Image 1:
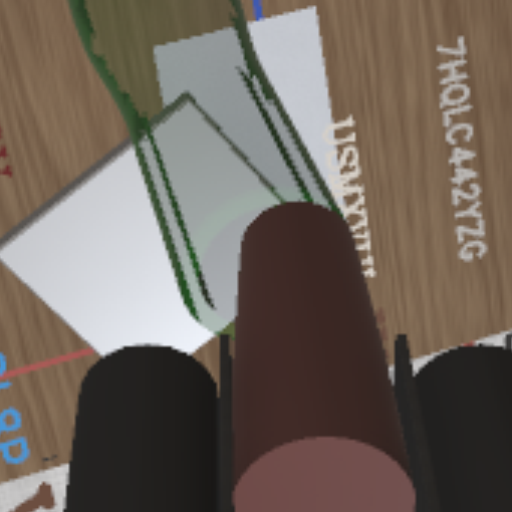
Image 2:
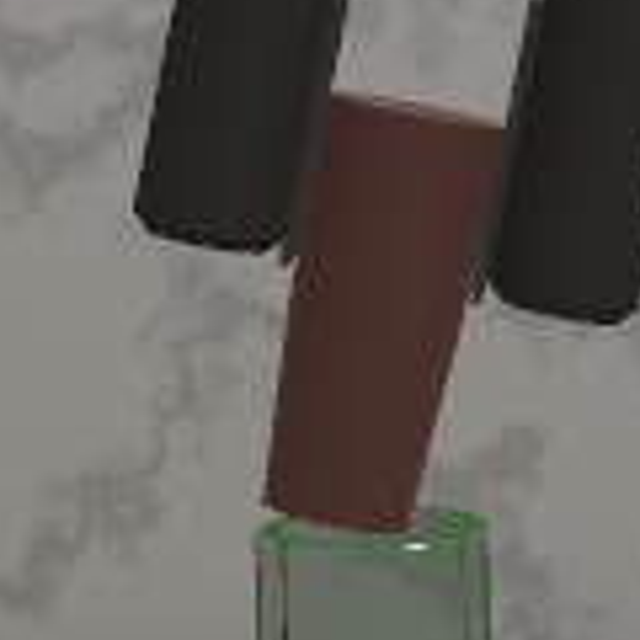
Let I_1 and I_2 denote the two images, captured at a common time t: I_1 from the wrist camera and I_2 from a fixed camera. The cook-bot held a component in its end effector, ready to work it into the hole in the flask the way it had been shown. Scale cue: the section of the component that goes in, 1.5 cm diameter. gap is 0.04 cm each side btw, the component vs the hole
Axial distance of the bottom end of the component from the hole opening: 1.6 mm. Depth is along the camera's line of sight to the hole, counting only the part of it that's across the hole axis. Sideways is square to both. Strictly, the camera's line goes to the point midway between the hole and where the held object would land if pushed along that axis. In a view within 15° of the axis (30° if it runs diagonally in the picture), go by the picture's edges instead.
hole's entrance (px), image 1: (268, 267)
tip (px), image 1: (298, 250)
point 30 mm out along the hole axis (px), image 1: (354, 468)
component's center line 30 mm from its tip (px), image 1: (318, 462)
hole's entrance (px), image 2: (371, 525)
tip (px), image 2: (335, 514)
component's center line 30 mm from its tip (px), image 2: (403, 170)
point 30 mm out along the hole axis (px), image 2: (361, 178)
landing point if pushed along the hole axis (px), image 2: (335, 532)
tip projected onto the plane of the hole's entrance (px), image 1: (294, 241)
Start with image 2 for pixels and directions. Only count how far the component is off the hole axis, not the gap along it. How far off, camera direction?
2.7 mm too close to the camera.
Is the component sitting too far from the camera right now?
No
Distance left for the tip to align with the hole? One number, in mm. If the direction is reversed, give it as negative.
-3.1
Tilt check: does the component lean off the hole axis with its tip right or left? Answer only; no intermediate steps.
left
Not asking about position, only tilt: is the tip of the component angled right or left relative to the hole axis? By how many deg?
left, 13°
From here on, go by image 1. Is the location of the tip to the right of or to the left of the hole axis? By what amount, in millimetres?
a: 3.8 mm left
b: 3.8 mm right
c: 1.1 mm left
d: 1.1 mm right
b
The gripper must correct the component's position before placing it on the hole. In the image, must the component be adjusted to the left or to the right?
To the left
